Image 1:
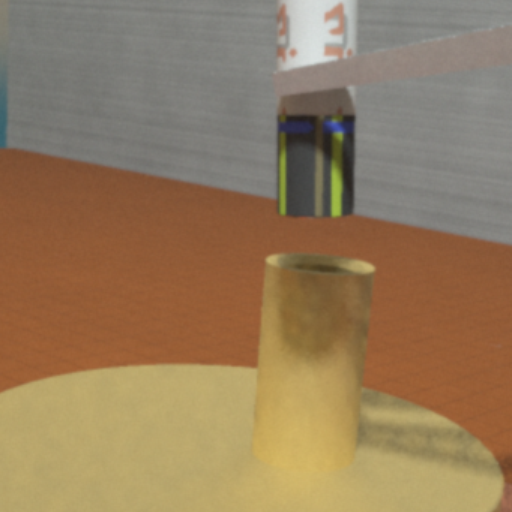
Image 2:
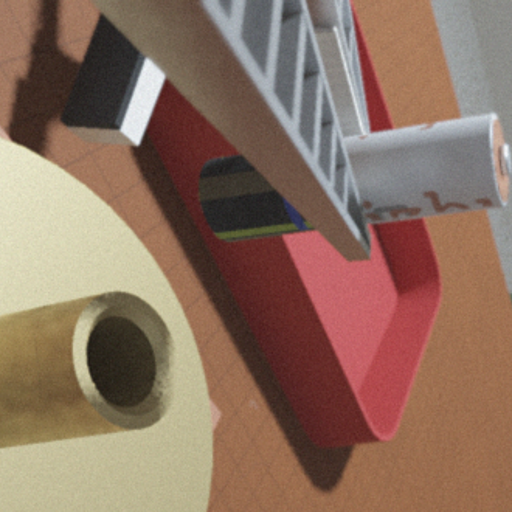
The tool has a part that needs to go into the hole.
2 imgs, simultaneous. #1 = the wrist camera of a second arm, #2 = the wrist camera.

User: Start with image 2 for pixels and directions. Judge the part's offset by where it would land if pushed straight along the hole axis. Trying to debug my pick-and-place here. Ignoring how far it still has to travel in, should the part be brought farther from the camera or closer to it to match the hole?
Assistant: Closer

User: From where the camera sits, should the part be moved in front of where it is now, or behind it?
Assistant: in front

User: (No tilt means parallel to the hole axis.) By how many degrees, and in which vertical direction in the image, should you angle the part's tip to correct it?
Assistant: 5° down

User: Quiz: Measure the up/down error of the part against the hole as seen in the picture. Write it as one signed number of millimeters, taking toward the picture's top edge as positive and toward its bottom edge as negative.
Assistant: +22.9 mm

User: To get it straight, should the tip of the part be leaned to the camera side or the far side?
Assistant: Lean it 3° to the far side.

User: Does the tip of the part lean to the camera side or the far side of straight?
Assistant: It leans to the camera side, by 3°.

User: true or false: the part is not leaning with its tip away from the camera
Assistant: true
